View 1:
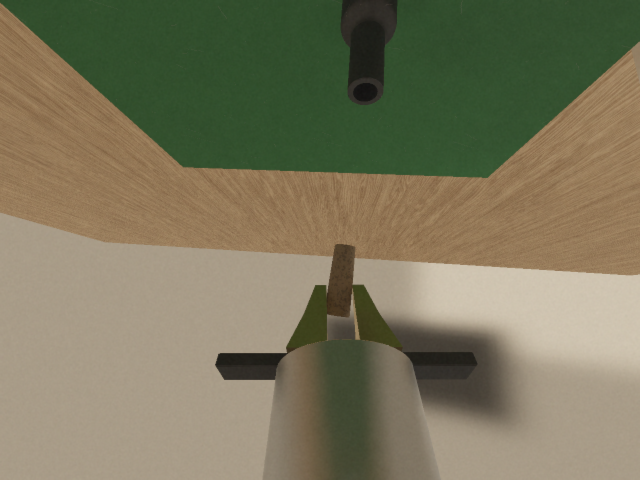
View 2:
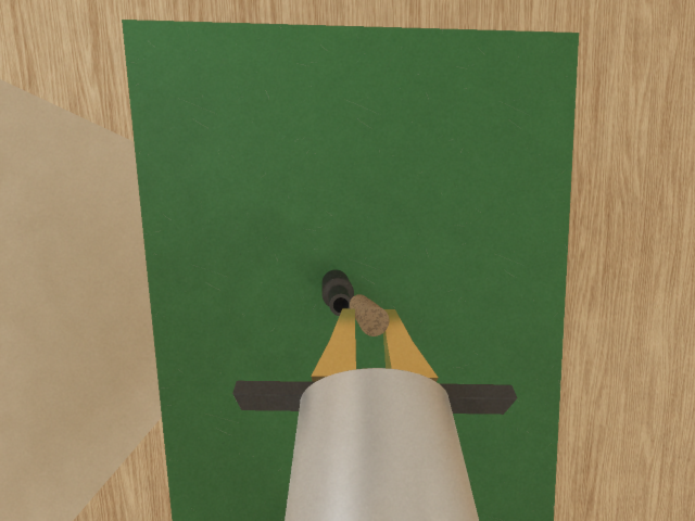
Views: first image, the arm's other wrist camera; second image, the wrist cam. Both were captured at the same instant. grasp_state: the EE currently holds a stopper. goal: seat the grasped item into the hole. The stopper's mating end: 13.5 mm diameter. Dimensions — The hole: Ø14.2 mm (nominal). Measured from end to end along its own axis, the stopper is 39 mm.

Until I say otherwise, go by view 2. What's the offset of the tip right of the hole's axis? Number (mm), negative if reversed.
+5.8
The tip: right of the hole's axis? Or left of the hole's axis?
right
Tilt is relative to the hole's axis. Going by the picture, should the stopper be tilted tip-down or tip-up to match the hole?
tip-up
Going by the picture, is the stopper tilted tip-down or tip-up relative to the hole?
tip-down
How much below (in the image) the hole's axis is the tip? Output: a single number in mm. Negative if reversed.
-22.8
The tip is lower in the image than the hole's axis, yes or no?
no
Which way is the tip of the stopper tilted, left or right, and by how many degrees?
Left, 3 degrees
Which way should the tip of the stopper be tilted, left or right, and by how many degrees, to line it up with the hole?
Right, 3 degrees
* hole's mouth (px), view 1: (365, 92)
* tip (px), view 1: (345, 246)
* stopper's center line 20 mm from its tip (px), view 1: (341, 280)
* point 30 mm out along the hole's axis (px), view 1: (363, 138)
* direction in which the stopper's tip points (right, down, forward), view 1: [0.14, -0.97, 0.19]
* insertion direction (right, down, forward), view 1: [0.08, -0.97, 0.24]
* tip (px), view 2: (359, 304)
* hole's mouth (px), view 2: (340, 305)
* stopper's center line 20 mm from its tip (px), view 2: (366, 312)
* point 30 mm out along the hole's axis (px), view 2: (343, 314)
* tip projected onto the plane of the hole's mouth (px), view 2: (347, 280)
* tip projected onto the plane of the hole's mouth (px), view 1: (352, 118)
